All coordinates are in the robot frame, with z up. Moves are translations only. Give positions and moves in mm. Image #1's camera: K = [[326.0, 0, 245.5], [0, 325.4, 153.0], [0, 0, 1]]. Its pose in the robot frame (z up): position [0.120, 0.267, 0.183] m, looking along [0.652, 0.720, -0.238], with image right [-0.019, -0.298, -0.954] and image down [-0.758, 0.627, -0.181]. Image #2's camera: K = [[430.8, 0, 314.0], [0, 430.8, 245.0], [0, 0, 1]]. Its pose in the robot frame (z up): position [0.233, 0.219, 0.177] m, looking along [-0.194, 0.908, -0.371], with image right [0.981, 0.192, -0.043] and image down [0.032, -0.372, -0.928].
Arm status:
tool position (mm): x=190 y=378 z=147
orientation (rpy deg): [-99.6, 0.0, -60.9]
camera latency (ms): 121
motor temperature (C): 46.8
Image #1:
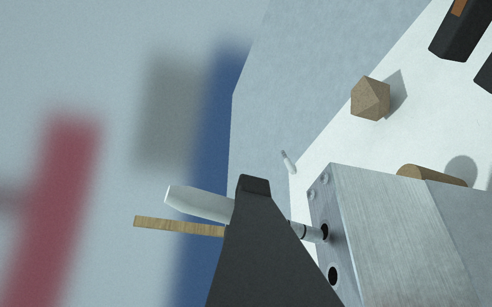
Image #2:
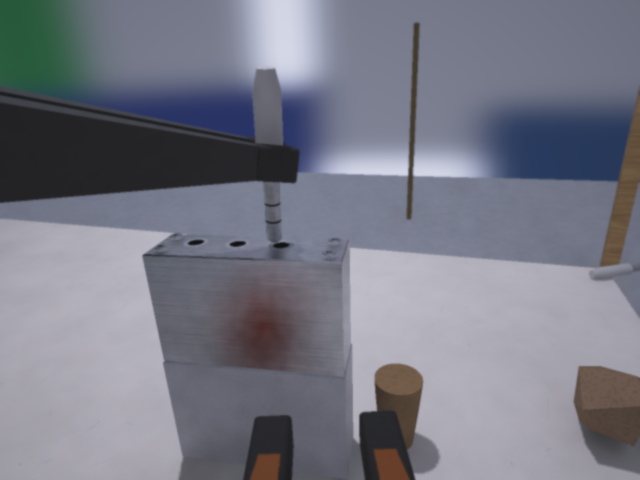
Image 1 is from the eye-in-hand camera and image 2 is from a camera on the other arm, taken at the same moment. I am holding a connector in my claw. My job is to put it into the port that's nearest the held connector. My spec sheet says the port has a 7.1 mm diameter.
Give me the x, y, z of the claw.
x=190 y=378 z=147
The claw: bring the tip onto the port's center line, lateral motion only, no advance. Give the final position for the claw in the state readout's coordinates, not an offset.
x=193 y=378 z=147
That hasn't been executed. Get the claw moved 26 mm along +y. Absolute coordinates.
x=190 y=404 z=147
